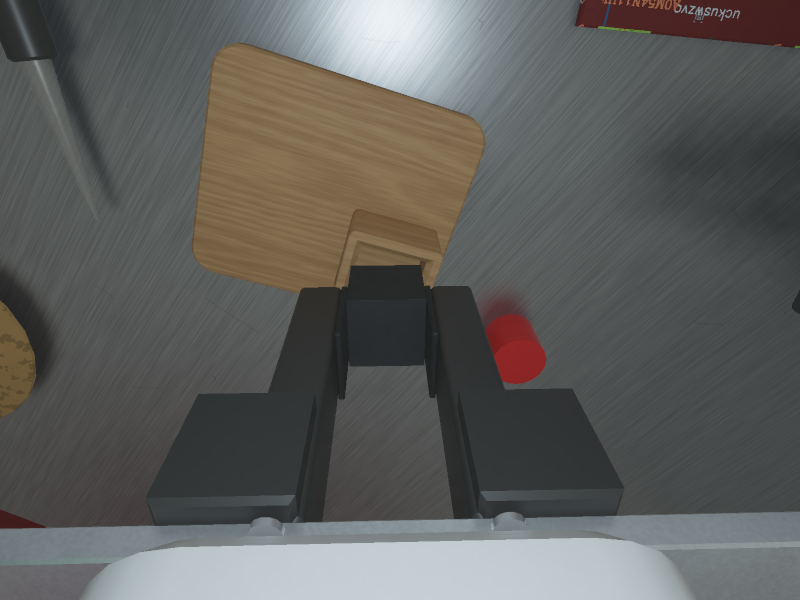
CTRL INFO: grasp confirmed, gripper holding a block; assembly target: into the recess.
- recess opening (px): (384, 285)
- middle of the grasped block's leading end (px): (386, 296)
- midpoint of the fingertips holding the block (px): (386, 315)
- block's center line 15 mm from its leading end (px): (386, 318)
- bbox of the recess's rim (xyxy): [344, 246, 426, 320]
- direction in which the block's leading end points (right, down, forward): [-0.03, -0.47, 0.88]
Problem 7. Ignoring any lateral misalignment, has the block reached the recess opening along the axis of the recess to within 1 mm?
no
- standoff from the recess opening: 10.5 mm
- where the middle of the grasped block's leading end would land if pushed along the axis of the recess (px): (386, 281)
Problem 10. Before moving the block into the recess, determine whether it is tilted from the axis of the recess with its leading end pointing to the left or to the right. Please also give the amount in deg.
0.4 degrees left
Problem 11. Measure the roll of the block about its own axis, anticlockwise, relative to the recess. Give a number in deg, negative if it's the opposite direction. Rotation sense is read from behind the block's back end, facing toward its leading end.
+16.6
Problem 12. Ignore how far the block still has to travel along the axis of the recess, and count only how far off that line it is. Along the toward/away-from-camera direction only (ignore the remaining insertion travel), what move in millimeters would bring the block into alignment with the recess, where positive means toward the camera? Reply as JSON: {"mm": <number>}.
{"mm": -1.3}
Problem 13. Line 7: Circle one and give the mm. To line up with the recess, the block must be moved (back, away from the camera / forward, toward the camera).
Back, away from the camera, 1.3 mm
